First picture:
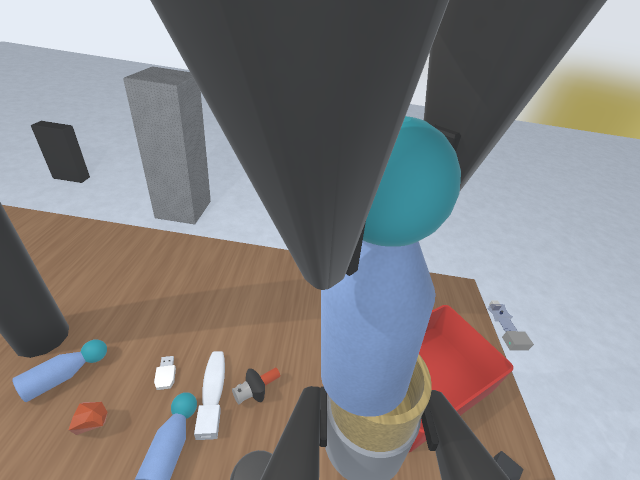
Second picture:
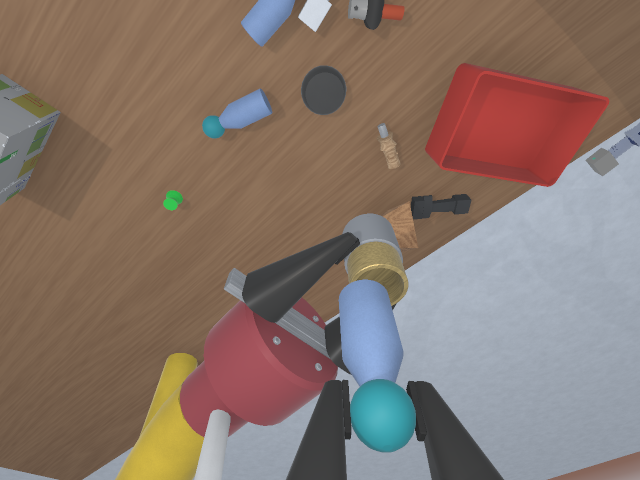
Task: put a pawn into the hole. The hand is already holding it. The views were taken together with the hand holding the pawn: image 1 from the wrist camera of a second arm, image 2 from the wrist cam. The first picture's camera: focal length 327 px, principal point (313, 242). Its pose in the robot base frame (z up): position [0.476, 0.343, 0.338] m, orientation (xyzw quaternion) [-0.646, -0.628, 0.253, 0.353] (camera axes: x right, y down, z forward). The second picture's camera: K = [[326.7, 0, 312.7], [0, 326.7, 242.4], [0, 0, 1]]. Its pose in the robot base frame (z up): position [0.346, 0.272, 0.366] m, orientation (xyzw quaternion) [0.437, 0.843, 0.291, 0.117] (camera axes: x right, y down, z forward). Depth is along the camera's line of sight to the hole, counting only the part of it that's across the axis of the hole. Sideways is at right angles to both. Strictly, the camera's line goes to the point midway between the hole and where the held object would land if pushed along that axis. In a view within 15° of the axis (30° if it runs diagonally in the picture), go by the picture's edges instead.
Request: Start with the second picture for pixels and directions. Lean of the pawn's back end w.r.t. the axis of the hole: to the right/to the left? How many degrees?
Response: right, 1°
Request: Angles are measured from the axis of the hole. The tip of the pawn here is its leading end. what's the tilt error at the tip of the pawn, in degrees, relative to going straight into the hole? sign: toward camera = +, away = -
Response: -2°
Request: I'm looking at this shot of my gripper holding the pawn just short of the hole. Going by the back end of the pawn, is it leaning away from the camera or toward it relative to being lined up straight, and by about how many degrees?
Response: Toward the camera, 2°
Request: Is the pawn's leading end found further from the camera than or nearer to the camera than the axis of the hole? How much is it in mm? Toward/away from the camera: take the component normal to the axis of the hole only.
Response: nearer, 3 mm
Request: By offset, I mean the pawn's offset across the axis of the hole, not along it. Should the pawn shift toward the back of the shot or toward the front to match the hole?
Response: Toward the back
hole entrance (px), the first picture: (381, 372)
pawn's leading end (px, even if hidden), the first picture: (363, 373)
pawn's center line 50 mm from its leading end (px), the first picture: (383, 238)
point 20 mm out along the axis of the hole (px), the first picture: (391, 336)
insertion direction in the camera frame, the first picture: [-0.01, 0.78, 0.63]
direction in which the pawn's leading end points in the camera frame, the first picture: [0.01, 0.79, 0.61]
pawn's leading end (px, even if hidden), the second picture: (363, 298)
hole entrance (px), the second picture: (378, 287)
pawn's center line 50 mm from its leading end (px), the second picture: (377, 383)
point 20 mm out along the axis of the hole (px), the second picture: (384, 314)
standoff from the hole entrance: 10 mm
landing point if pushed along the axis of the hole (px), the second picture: (361, 286)
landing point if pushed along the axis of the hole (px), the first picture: (360, 389)
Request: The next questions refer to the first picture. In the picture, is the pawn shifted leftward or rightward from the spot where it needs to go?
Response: It's shifted leftward.
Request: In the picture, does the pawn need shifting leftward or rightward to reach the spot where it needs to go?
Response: It needs shifting rightward.
